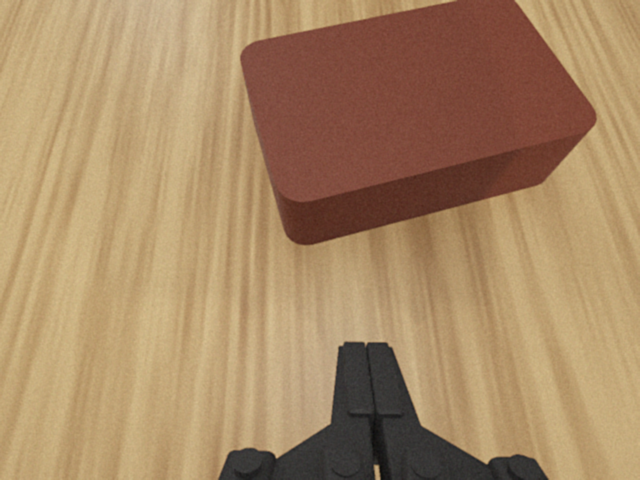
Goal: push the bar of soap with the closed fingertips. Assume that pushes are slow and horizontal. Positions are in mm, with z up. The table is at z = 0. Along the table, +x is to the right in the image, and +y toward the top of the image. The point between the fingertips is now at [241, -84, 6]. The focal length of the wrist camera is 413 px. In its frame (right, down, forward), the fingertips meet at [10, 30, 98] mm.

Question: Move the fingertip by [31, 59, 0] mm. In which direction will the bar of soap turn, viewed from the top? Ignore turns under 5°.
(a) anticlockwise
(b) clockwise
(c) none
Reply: a
